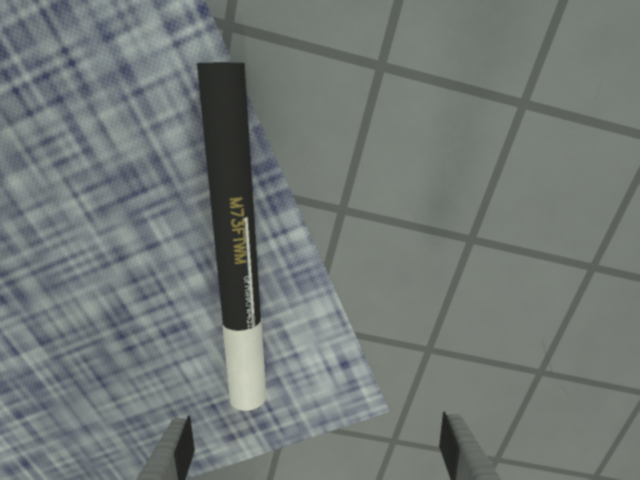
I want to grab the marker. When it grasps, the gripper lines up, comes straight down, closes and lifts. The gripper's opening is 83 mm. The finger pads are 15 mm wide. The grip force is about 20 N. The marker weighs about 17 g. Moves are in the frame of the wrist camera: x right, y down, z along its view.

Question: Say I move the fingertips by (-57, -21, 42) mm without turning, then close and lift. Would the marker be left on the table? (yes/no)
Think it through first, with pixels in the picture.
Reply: Open fingertips: (88, 341) and (281, 339)
Their height above the table: 6 mm
Way in: clear.
The fingers overlap it by 11 mm from their tips.
Width at the pads: 18 mm
Once gripped, the pads press on it head-on.
Weight: about 17 g
Center of mass: (236, 255), 41 mm horizontally from the middle of where it's gripped
The pads can hold that.
Answer: no

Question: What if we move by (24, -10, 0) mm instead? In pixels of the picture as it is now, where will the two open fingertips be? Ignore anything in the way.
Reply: (265, 402) and (513, 399)

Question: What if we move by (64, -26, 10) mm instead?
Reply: (379, 348) and (610, 345)

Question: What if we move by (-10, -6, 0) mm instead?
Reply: (164, 415) and (412, 412)

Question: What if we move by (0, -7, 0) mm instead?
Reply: (192, 412) and (440, 408)

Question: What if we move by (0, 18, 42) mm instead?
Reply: (221, 432) and (413, 429)
